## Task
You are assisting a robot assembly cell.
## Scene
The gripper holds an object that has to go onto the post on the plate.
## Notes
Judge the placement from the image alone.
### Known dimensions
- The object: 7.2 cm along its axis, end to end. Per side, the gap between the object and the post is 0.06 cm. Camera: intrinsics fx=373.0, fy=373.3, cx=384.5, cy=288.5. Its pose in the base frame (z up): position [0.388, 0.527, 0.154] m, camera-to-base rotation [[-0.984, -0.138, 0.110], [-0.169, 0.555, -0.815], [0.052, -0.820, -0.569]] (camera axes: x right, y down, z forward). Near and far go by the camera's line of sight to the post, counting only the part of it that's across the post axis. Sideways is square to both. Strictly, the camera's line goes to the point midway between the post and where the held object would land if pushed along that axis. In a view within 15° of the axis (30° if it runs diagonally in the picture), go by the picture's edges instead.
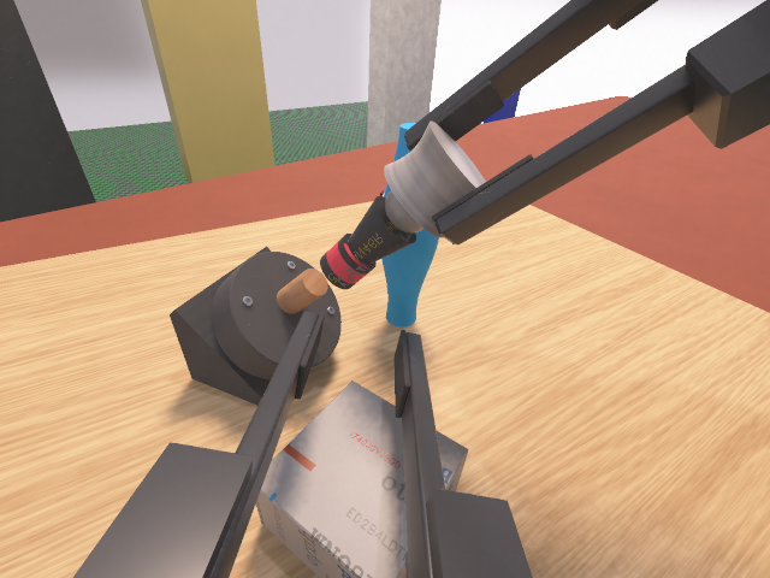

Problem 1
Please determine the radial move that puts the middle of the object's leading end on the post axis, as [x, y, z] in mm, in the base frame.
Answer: [2.0, 1.9, 1.6]

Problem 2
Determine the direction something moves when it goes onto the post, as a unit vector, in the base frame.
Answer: [0.69, -0.15, -0.71]

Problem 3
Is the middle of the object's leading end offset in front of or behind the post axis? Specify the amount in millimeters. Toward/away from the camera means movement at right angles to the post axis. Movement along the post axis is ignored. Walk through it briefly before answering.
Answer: Leading end at [336, 272], post at [315, 281]
Gap along the axis ≈ 11.8 mm
Pushed straight on, it lands at [321, 283]
Its miss has a component of 3.9 px away from the viewer
Scale that way ≈ 1.53 px/mm
Offset = 3.9 / 1.53 = 2.5 mm
Answer: behind, 2.5 mm

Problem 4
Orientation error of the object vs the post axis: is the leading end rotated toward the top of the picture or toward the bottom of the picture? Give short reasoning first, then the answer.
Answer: Leading end at [336, 272]
50 mm back along its center line: [418, 199]
If it were straight, that would be at [419, 213]
The difference has a component of 12.0 px toward the top of the picture
At about 2.67 px/mm, that's 12.0 / 2.67 = 4.5 mm
Its back end leans asin(4.5 / 50) = 5° that way, so its leading end points toward the bottom of the picture
Answer: down

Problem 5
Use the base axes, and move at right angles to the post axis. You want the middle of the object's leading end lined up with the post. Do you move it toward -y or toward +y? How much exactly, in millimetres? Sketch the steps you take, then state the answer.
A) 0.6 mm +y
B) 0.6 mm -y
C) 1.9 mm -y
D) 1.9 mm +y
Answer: Move toward the bottom of the picture ≈ -2.0 mm, along [-0.67, 0.26, -0.70]
Move away from the viewer ≈ -2.5 mm, along [-0.28, -0.96, -0.08]
y: -2.0 × 0.26 + -2.5 × -0.96 = 1.9 mm
Answer: D

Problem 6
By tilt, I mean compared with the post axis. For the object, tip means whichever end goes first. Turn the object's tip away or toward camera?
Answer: away

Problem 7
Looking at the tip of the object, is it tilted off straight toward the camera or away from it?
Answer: Toward
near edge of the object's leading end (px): [326, 279]
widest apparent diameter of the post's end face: 30 px
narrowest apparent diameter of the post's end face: 21 px
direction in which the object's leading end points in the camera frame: [-0.69, 0.54, 0.48]
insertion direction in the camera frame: [-0.69, 0.41, 0.60]
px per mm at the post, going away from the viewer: 1.5
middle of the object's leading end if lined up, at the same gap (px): [330, 270]
